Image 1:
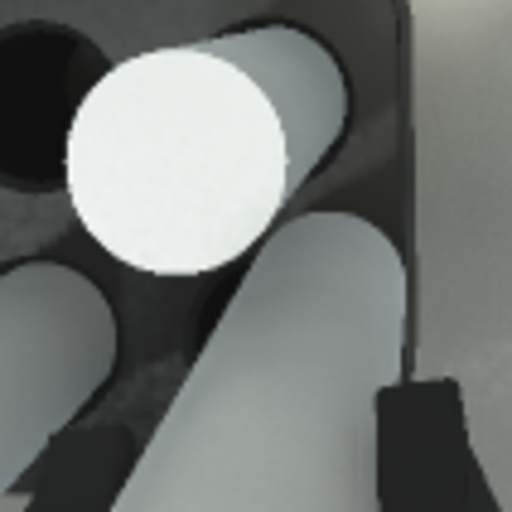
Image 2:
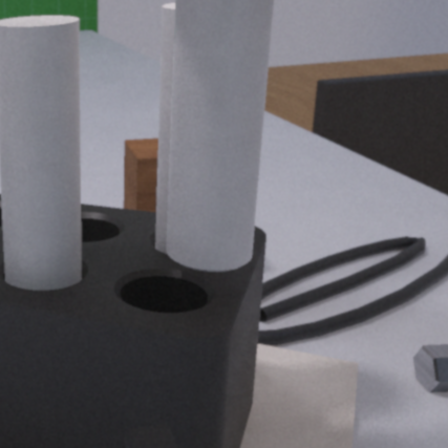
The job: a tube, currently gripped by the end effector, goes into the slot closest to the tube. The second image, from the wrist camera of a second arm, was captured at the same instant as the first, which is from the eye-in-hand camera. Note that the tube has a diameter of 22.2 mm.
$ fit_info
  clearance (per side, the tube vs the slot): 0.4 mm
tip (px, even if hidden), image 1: (329, 288)
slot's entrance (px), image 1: (270, 342)
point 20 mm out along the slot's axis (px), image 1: (251, 379)
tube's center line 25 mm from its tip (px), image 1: (313, 336)
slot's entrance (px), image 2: (163, 289)
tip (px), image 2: (208, 254)
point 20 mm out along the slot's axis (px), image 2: (165, 220)
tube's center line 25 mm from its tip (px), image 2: (213, 167)
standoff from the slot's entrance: 7.7 mm
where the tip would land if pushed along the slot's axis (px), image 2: (206, 280)
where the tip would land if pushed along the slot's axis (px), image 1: (333, 277)
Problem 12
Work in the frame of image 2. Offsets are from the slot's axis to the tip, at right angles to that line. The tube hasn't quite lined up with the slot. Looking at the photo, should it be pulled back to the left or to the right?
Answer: It should be pulled back to the left.
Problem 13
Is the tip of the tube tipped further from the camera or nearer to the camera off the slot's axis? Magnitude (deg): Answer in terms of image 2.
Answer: further, 2°
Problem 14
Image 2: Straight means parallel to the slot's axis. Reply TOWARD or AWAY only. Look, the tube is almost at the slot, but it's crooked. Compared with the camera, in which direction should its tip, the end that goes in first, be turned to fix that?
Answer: TOWARD
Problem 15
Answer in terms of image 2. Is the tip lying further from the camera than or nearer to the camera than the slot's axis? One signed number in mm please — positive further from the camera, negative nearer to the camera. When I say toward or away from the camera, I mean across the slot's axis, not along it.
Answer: 7.3
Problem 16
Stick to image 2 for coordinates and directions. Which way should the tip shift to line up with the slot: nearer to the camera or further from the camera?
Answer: nearer
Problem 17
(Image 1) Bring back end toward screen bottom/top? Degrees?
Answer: Toward screen top, 2°
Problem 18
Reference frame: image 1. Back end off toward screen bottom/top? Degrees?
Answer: Toward screen bottom, 2°
